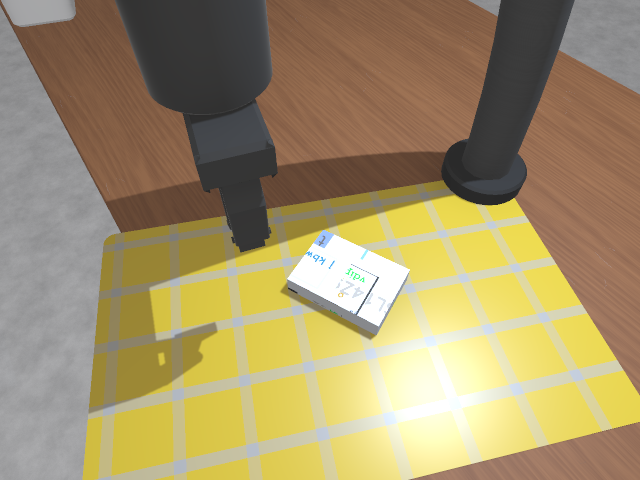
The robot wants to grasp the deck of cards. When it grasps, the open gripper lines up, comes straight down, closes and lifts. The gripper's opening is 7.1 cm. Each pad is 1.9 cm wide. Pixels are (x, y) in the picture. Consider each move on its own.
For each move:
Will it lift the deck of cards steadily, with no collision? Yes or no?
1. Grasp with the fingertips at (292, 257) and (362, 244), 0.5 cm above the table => No
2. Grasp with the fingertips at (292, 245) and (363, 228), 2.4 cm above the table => No
